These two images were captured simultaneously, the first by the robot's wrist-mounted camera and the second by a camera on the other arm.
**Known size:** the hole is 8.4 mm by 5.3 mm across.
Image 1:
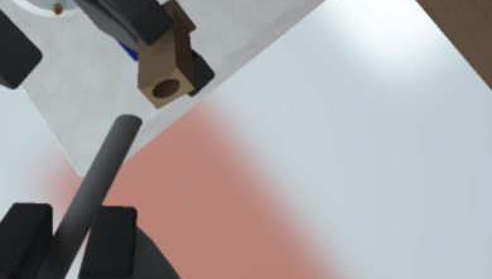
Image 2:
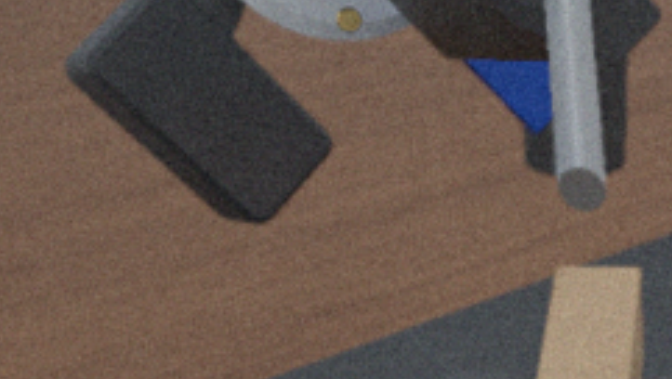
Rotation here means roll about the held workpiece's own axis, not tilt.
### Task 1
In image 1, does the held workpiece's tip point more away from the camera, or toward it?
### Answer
away
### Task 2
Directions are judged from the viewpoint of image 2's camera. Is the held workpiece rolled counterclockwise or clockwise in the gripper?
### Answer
clockwise
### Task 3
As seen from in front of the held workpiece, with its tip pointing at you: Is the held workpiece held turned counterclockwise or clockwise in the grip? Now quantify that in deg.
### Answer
clockwise, 27 degrees
